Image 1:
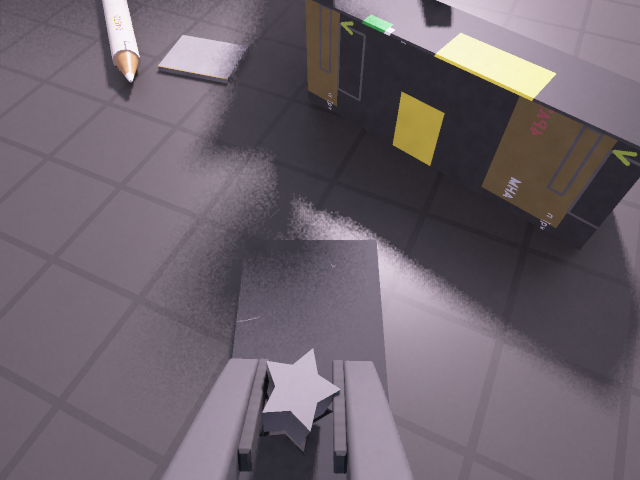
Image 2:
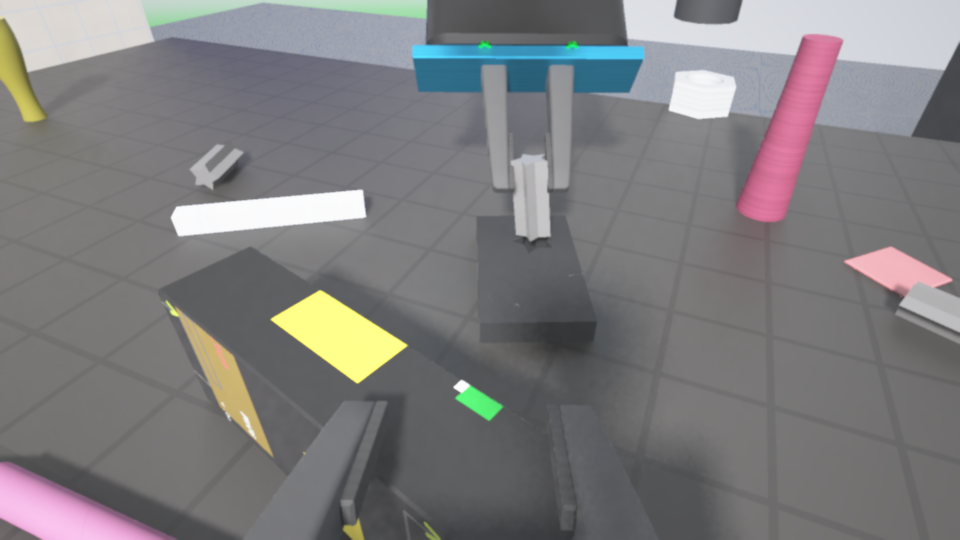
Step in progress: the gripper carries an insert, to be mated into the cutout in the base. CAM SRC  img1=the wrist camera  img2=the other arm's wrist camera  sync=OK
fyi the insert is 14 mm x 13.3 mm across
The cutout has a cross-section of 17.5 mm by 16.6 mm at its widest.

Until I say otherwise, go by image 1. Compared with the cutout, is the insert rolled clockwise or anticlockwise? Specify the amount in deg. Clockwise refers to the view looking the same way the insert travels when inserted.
1° clockwise
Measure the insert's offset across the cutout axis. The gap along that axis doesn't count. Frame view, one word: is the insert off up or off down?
down
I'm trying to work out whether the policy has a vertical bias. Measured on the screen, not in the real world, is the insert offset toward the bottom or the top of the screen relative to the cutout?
Bottom
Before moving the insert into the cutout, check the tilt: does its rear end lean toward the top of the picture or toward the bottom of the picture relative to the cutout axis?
Down
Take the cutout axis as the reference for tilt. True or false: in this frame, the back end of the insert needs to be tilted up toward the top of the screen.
True
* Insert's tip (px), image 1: (291, 412)
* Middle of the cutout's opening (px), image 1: (292, 411)
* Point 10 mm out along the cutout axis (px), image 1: (289, 399)
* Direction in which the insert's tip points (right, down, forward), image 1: [-0.10, 0.47, 0.88]
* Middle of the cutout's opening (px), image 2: (534, 240)
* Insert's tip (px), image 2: (534, 233)
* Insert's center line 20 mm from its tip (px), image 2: (531, 186)
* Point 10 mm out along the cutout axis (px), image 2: (535, 218)
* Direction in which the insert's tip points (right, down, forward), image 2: [0.09, 0.86, 0.49]
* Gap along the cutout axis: 2.8 mm
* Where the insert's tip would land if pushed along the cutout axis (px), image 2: (533, 238)
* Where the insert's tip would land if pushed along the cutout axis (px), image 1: (292, 415)
